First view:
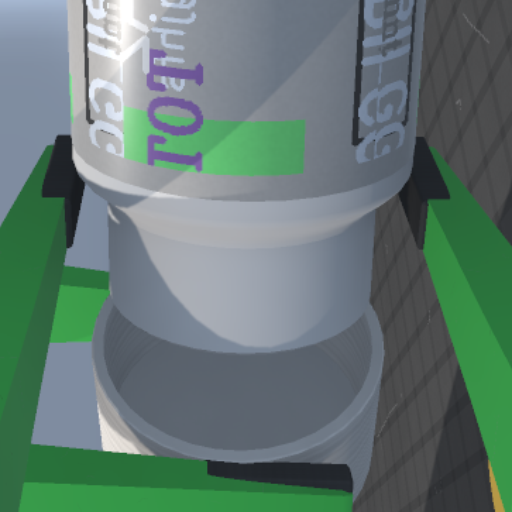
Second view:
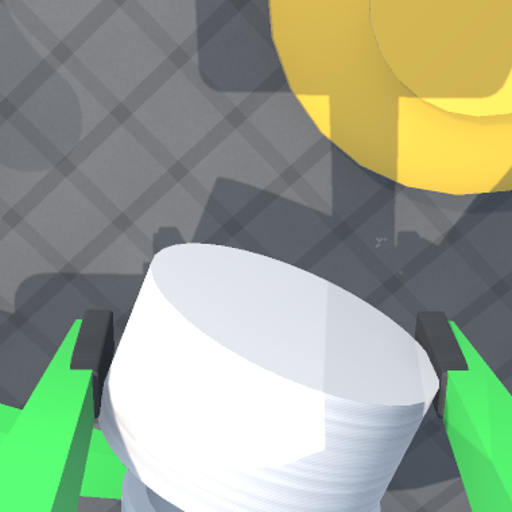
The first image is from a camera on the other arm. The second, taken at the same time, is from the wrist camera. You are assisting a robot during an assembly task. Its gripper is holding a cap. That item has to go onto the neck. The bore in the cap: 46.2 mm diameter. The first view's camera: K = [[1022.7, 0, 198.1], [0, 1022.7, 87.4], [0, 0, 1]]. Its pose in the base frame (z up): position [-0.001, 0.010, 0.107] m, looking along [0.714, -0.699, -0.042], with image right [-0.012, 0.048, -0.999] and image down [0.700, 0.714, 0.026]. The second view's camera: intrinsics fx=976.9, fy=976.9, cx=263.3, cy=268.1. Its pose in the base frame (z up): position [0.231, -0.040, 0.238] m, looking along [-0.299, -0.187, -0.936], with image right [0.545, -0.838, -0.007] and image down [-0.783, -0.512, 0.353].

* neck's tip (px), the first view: (239, 287)
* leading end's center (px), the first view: (237, 335)
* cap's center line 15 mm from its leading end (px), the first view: (236, 391)
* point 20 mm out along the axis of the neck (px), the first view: (237, 386)
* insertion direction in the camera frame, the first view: [0.01, -0.95, -0.30]
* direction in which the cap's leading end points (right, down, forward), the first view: [-0.02, -0.82, -0.57]
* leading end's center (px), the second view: (237, 448)
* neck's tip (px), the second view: (252, 485)
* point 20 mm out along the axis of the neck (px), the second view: (262, 383)
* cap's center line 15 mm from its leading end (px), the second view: (271, 374)
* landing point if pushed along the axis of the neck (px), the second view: (234, 485)
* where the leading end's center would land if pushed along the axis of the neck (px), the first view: (237, 295)
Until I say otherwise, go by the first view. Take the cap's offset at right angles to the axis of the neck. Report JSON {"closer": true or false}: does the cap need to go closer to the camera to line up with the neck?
{"closer": false}
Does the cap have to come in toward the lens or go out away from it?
out
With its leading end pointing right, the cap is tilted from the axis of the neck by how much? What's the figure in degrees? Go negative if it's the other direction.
-0.7
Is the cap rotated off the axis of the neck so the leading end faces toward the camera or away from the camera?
toward
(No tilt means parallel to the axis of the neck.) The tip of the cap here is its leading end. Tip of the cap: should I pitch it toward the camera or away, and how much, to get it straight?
Away, 17.5°
